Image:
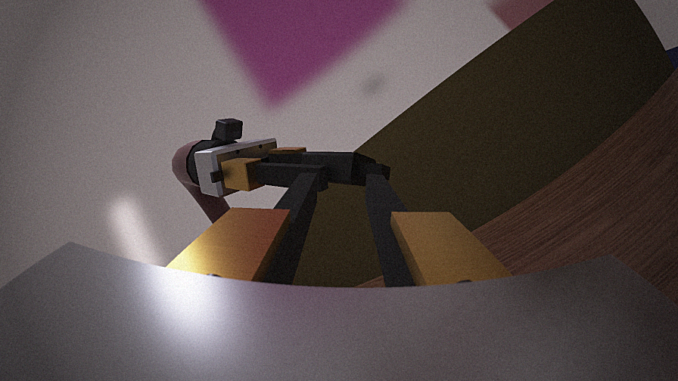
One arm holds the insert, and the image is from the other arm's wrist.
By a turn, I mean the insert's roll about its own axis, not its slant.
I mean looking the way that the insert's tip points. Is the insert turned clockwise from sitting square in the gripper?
no
